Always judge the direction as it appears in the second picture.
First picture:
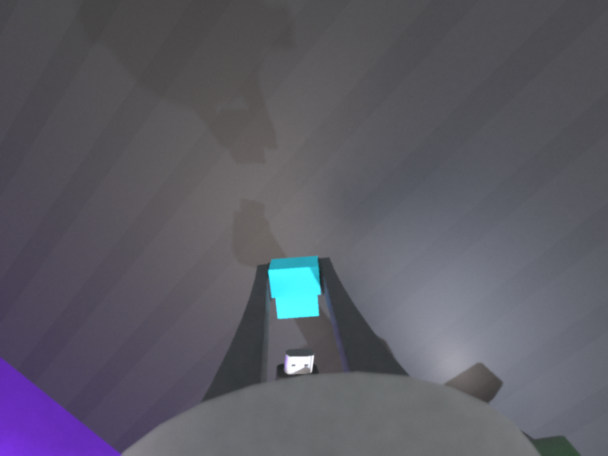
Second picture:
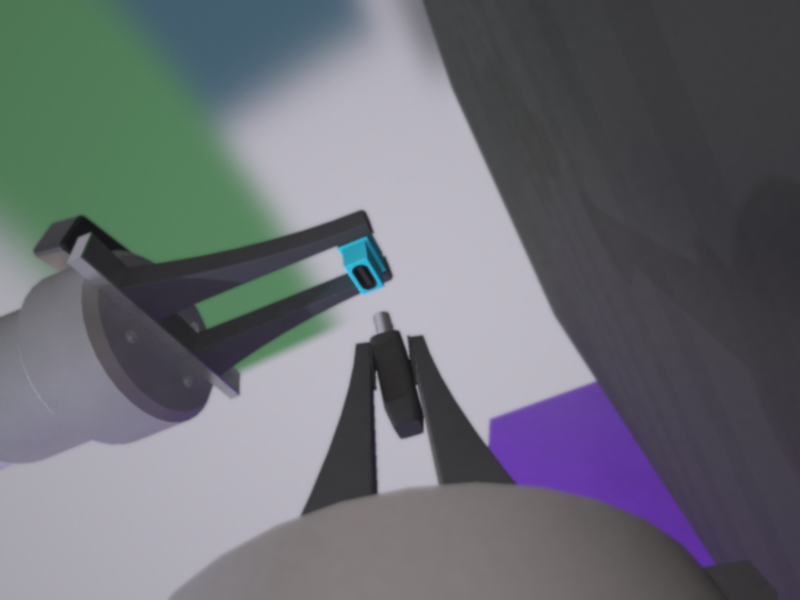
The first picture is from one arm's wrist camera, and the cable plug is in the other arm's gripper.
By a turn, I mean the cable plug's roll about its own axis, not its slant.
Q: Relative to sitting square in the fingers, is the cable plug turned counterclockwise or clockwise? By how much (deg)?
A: Counterclockwise, 7 degrees

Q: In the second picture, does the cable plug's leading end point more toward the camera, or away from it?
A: Away

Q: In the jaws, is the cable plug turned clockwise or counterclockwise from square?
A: Counterclockwise
